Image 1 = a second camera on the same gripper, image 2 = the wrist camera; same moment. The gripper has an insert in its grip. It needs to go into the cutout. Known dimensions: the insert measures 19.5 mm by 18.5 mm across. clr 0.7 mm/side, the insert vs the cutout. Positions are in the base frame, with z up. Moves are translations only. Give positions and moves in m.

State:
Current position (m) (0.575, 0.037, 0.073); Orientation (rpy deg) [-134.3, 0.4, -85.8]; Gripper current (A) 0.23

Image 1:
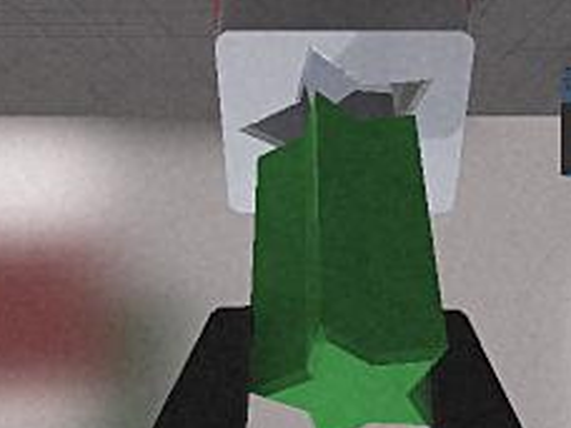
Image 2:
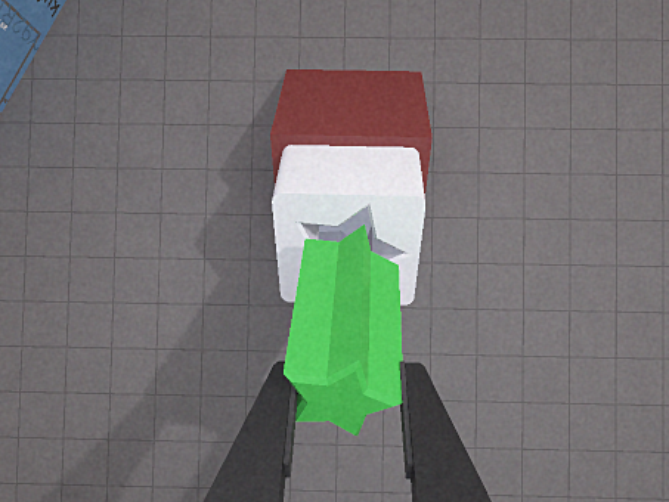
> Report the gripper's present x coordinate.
0.575

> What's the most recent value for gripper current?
0.23 A
